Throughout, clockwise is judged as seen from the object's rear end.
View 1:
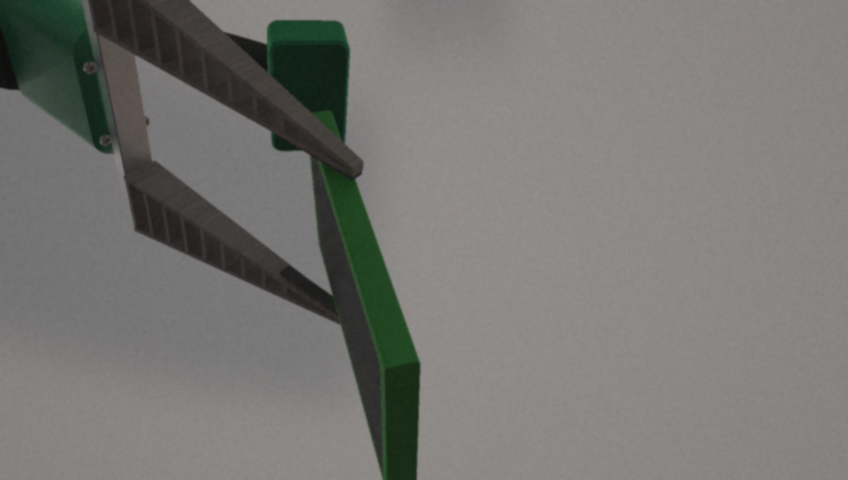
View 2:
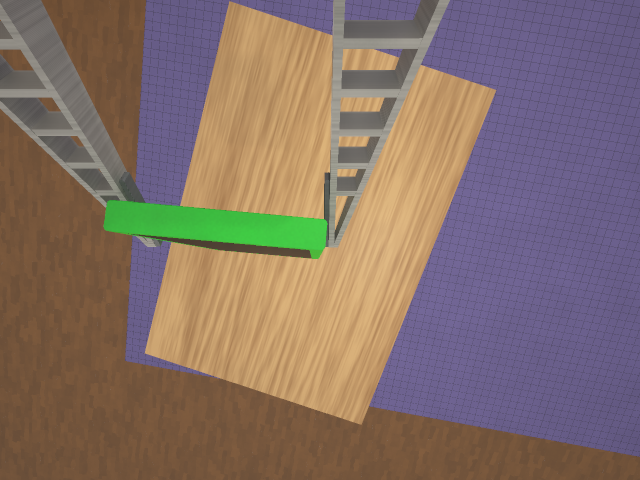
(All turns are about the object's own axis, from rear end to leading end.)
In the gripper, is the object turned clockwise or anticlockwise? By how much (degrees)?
4.9 degrees clockwise
